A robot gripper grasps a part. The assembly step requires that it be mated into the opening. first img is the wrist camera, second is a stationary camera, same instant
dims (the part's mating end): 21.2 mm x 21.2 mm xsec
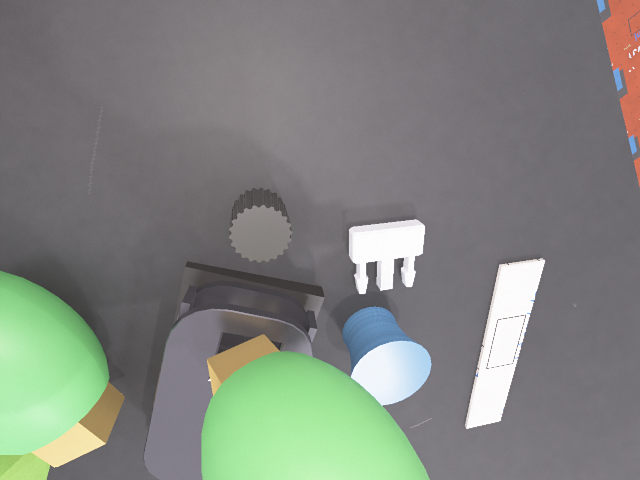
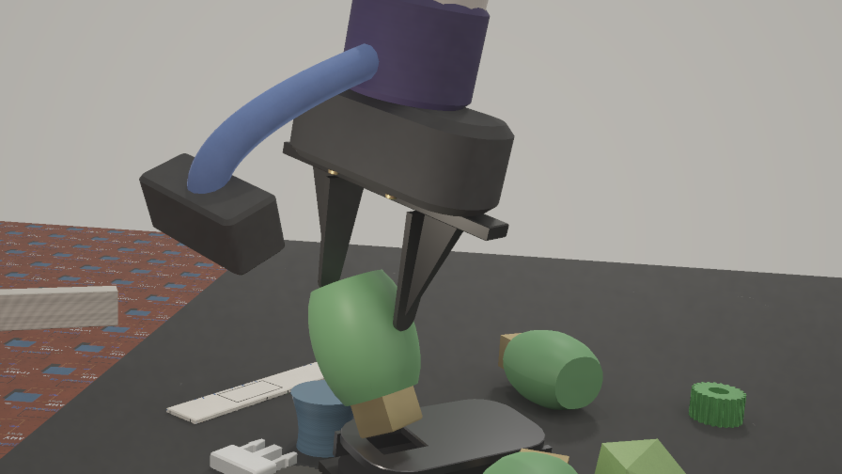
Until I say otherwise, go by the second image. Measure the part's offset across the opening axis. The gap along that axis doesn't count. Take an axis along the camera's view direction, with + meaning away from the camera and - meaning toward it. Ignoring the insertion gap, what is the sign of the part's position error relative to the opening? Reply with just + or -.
-
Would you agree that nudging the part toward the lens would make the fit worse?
Yes
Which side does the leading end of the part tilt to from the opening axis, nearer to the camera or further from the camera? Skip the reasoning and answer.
Nearer
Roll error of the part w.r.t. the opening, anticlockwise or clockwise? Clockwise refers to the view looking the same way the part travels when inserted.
Anticlockwise
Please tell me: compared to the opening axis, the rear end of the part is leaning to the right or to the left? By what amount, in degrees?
Left, 24°
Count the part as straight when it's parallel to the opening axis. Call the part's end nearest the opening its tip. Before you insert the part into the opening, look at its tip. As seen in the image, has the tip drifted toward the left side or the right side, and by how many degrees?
The right side, 24 degrees
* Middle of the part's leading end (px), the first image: (238, 368)
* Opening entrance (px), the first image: (245, 362)
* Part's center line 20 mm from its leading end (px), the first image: (265, 405)
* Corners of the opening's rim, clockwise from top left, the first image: (222, 333), (282, 344), (266, 387), (210, 379)
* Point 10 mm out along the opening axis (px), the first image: (243, 382)
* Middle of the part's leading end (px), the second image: (392, 428)
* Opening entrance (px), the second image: (393, 438)
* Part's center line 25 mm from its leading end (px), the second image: (375, 375)
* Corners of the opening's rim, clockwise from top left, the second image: (360, 432), (401, 424), (426, 445), (384, 453)
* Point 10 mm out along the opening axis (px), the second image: (395, 418)
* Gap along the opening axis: 6.9 mm
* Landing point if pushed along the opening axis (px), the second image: (390, 442)
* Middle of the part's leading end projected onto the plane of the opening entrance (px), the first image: (240, 354)
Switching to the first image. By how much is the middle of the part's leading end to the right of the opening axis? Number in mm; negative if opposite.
-2.3
